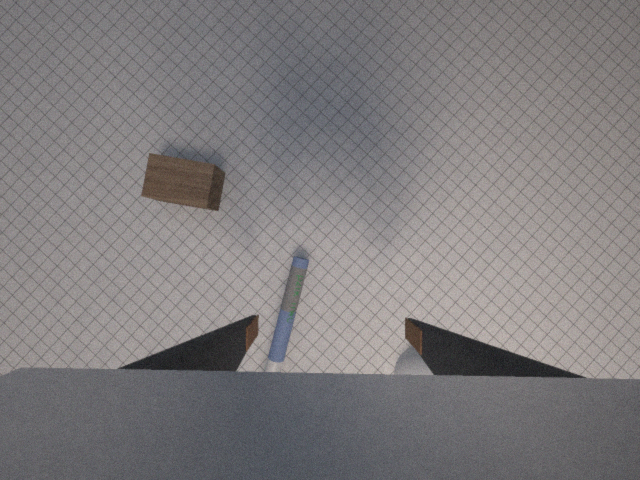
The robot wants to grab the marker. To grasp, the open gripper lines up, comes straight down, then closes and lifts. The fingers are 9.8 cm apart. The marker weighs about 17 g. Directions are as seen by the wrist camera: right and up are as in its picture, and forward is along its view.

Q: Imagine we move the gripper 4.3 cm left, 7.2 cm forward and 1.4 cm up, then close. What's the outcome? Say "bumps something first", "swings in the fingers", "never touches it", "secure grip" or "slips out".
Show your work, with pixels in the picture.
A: Open fingertips: (233, 283) and (333, 285)
Their height above the table: 0.8 cm
Way in: clear.
The fingers overlap it by 0.8 cm from their tips.
Width at the pads: 1.6 cm
Once gripped, the pads press on it head-on.
Weight: about 17 g
Center of mass: (283, 328), 4.3 cm horizontally from the middle of where it's gripped
The pads can hold that.
Answer: secure grip

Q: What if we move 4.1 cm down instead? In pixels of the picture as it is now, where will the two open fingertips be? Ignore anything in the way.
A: (258, 385) and (404, 388)

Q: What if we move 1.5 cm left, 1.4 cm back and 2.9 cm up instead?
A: (227, 285) and (388, 288)

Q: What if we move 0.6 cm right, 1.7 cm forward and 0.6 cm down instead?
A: (273, 323) and (405, 326)

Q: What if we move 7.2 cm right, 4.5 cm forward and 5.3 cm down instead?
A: (355, 366) and (468, 368)
